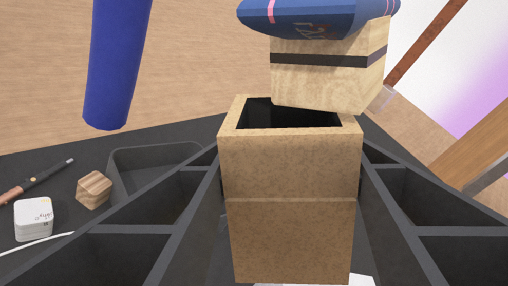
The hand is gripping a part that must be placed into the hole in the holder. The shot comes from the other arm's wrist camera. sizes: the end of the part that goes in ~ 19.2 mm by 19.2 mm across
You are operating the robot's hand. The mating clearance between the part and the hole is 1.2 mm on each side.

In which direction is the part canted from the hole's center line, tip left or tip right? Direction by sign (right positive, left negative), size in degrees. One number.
-1
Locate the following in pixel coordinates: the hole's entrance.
(287, 110)
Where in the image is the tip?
(328, 98)
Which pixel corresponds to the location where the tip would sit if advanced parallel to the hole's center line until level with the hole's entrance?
(328, 109)
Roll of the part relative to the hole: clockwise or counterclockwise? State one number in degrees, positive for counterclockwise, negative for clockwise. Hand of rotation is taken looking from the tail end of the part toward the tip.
-26
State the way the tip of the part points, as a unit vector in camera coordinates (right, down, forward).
[0.04, 0.91, 0.41]
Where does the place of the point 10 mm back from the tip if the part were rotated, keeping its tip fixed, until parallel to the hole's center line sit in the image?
(330, 52)
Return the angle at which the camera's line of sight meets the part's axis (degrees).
75
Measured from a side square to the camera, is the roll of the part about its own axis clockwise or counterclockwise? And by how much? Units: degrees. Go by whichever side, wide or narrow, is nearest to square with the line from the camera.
18 degrees clockwise
